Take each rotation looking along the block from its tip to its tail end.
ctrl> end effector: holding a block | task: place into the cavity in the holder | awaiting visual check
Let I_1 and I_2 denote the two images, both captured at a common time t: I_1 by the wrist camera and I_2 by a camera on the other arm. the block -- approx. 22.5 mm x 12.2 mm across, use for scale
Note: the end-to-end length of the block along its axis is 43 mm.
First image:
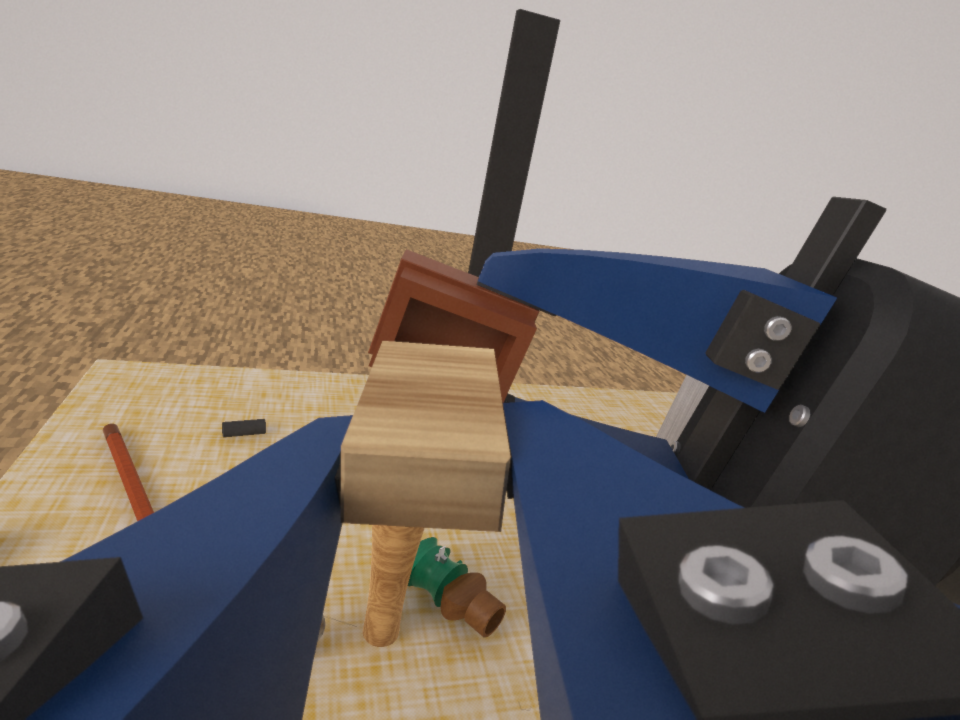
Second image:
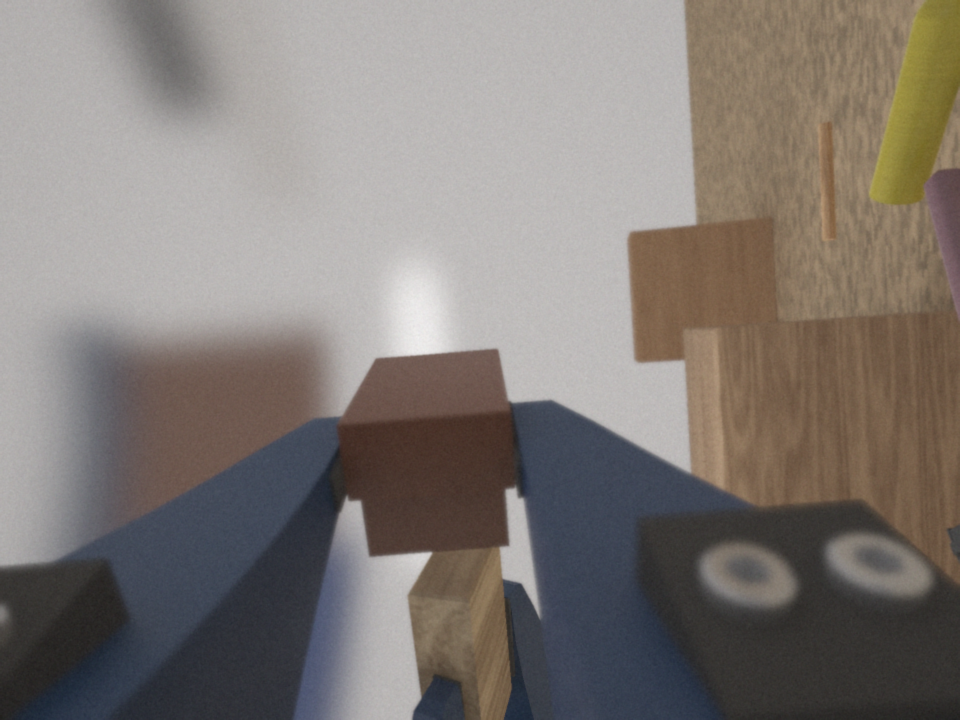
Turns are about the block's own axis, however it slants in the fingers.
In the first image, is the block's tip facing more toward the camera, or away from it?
Away
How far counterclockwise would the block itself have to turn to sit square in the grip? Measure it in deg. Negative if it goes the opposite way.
-9.4
